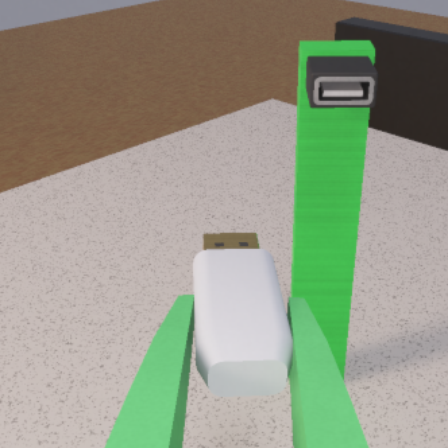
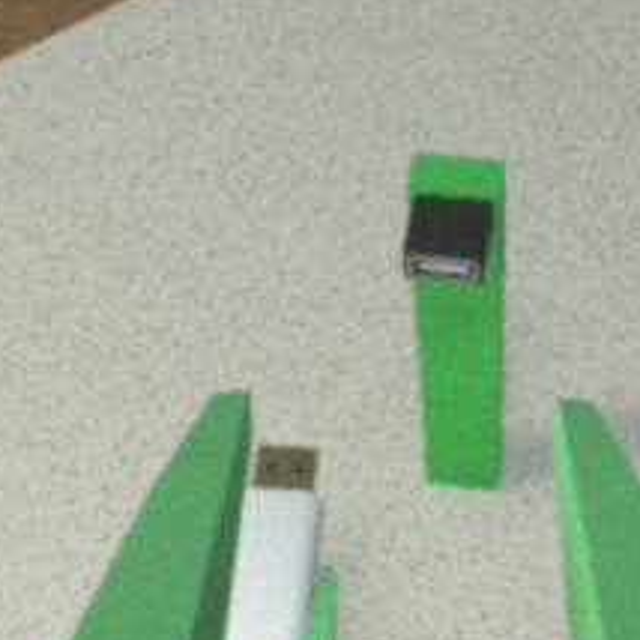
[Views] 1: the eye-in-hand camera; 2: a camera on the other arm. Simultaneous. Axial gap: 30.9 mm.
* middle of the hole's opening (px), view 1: (343, 91)
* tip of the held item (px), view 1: (229, 241)
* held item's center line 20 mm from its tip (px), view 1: (235, 287)
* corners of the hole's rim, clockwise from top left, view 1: (319, 81), (369, 81), (368, 100), (318, 100)
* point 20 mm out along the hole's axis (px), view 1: (354, 119)
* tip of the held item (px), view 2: (288, 451)
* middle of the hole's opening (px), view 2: (442, 269)
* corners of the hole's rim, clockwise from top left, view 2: (411, 258), (473, 264), (473, 279), (412, 274)
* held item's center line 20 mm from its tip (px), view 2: (276, 536)
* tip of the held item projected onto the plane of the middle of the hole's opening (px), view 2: (318, 329)
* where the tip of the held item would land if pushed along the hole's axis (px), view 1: (233, 182)
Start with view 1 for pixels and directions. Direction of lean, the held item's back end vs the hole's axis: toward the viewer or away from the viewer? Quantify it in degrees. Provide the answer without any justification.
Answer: 1° toward
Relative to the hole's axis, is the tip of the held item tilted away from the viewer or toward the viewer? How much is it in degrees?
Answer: 1° away
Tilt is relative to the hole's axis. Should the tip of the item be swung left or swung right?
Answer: It should be swung right.
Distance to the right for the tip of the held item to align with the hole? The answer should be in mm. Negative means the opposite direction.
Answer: +30
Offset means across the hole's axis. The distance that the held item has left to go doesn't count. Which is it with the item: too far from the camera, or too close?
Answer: Too far from the camera, 20 mm.
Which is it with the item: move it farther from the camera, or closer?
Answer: Move it closer to the camera, 20 mm.
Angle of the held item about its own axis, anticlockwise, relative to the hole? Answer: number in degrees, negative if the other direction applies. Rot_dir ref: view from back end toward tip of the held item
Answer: -2
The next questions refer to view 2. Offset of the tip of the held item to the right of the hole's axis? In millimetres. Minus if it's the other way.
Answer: -22
